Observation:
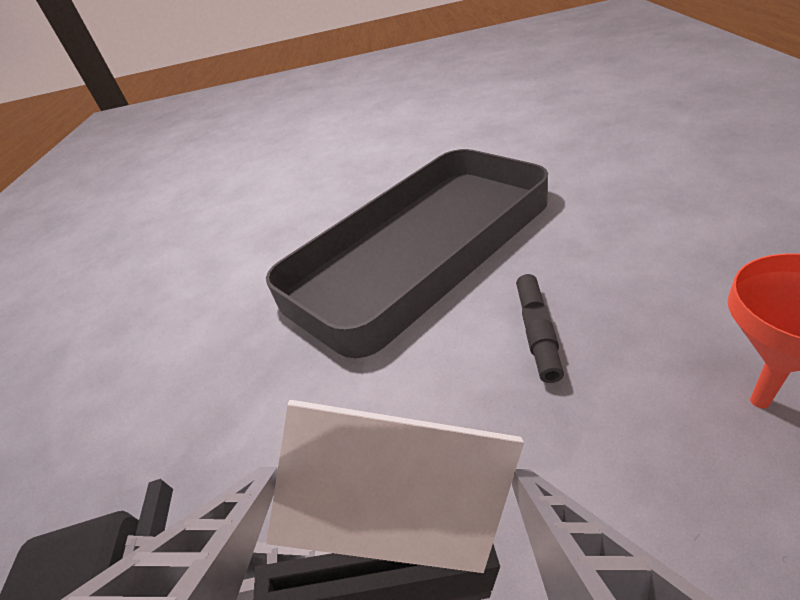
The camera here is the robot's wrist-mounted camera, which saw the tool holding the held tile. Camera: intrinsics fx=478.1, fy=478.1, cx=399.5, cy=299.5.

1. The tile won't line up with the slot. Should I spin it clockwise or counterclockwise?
Spin it 10° counterclockwise.
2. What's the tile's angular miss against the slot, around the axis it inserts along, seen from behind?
10 degrees clockwise
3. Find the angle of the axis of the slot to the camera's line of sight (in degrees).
22°
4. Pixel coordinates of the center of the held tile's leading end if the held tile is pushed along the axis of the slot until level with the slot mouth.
x=377, y=566
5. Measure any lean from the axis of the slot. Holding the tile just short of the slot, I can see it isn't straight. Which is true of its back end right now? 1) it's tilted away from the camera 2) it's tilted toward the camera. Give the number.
1
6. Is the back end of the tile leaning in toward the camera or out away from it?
away
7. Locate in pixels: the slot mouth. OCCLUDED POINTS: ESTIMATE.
x=378, y=566
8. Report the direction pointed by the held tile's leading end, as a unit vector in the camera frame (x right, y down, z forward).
[-0.20, 0.94, 0.27]
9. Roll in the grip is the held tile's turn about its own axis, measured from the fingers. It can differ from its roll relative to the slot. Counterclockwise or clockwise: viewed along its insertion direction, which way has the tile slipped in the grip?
It has slipped counterclockwise in the grip.
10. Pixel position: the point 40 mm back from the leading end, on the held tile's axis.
x=406, y=427
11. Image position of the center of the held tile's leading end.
x=377, y=555
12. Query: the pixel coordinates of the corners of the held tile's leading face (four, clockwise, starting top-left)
x=268, y=537, x=481, y=565, x=483, y=573, x=266, y=544
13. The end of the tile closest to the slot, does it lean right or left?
It leans left.
